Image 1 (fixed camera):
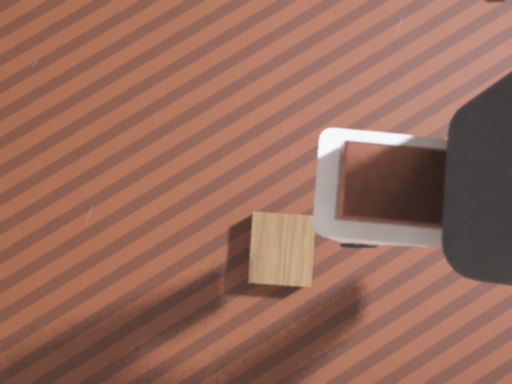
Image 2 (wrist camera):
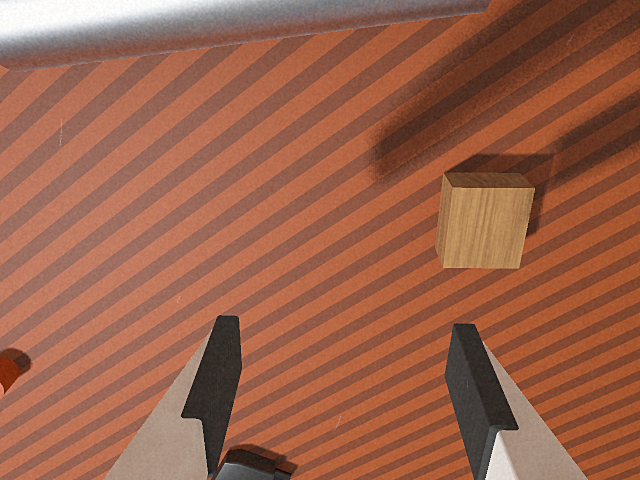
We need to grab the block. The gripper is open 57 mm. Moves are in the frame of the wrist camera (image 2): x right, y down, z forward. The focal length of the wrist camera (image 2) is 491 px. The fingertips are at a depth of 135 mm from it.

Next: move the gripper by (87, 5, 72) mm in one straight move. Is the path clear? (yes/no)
yes

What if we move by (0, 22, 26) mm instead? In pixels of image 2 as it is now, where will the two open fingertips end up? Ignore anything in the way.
(253, 393) and (427, 399)
